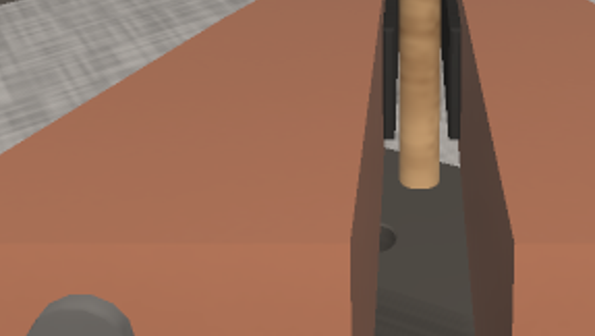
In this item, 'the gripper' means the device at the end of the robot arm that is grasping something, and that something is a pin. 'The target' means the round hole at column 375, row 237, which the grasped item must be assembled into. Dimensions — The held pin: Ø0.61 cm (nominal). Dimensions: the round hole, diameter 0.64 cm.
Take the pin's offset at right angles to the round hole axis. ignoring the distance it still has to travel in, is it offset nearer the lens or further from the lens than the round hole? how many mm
nearer the lens, 5 mm
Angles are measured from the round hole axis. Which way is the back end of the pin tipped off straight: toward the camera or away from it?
The back end is tipped away from the camera.
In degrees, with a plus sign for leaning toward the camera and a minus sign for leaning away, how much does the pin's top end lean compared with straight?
-9°
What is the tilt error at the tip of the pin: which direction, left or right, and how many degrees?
Left, 2°
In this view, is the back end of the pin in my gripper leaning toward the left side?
No
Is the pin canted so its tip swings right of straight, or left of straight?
Left
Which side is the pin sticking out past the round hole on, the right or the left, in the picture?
right
